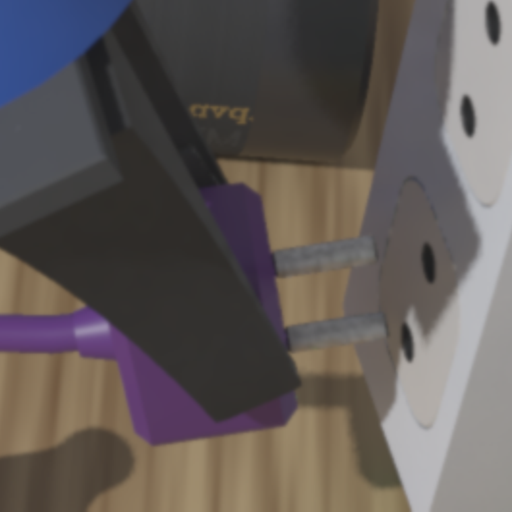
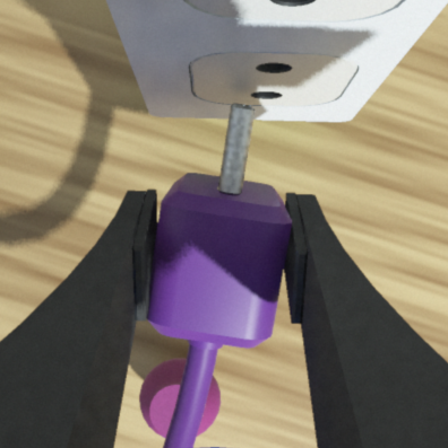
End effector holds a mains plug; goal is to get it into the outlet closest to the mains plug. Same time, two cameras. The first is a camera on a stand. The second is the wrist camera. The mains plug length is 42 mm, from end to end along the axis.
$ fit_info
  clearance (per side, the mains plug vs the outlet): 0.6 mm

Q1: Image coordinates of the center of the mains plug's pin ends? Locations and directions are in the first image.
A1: [382, 287]

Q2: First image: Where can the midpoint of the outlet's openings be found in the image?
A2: [418, 303]

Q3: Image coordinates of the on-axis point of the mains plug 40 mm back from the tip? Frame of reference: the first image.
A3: [125, 327]

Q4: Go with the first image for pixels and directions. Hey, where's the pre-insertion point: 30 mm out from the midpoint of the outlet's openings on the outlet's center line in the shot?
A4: [228, 323]

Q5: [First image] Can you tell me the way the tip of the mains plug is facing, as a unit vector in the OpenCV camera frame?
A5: [0.98, -0.17, -0.10]

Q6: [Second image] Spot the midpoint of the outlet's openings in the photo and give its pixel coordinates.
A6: [270, 82]

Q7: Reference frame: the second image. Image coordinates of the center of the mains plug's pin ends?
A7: [242, 104]

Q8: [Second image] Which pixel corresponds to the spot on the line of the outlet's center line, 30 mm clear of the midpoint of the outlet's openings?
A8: [267, 242]

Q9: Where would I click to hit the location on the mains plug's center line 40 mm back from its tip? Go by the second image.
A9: [210, 306]

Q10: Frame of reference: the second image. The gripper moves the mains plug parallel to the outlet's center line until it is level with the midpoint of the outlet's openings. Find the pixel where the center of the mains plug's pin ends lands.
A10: [243, 84]

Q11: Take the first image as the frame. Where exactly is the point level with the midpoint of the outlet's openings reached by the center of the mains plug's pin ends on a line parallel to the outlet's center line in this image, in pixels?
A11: [406, 284]

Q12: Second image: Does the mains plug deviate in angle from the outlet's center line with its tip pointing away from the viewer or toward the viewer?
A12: toward

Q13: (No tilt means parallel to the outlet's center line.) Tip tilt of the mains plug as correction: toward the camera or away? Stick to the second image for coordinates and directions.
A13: As correction, the tip should be tilted 14° away from the camera.

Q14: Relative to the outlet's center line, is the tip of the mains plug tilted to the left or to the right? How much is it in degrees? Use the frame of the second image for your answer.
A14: right, 8°

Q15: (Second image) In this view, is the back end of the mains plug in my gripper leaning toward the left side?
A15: Yes

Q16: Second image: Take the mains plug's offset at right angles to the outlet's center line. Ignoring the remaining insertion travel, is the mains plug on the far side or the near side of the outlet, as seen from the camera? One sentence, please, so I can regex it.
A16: It is on the far side.

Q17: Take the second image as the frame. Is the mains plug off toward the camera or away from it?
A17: away

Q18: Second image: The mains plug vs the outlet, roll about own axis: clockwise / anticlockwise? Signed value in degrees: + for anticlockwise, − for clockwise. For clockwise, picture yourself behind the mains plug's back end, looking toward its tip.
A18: 0

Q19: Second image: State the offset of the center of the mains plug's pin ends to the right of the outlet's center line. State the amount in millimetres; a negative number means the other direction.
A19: -5.0

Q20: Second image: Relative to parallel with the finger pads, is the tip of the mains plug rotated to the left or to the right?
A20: right
